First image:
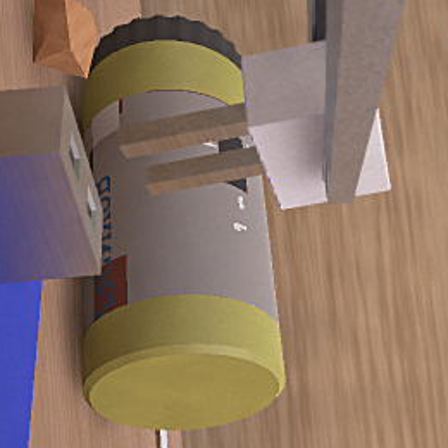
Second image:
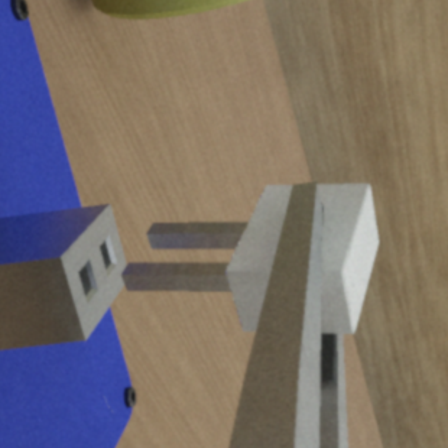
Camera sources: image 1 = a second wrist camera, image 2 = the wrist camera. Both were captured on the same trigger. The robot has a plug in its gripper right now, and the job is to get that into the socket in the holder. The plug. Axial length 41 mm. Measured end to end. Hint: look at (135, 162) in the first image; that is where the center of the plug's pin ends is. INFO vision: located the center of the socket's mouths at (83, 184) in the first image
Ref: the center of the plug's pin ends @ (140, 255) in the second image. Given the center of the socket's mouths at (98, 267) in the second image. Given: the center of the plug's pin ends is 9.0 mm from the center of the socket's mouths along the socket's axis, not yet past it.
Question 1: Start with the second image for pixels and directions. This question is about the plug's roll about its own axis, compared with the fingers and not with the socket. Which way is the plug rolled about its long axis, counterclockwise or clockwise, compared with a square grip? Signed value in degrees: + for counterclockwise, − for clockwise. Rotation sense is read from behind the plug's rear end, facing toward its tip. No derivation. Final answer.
0
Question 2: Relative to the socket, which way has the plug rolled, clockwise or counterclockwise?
counterclockwise
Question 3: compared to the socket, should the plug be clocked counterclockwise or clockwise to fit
clockwise
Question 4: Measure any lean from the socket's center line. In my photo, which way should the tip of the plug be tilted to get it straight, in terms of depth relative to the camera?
Toward the camera
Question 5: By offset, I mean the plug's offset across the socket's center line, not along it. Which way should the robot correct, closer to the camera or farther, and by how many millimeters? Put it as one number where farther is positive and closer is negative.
+2.4 mm
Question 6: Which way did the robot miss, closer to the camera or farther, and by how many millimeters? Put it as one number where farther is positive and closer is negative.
-2.4 mm
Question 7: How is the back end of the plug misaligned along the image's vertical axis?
Tilted down
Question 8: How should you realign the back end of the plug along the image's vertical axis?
Tilt it up
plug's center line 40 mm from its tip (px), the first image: (371, 117)
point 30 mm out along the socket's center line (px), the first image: (262, 168)
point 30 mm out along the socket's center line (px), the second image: (257, 248)
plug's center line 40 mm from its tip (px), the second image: (355, 255)
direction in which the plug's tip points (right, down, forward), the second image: [-0.97, -0.01, 0.23]
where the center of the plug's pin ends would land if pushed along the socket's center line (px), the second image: (92, 261)
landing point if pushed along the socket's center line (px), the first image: (81, 167)
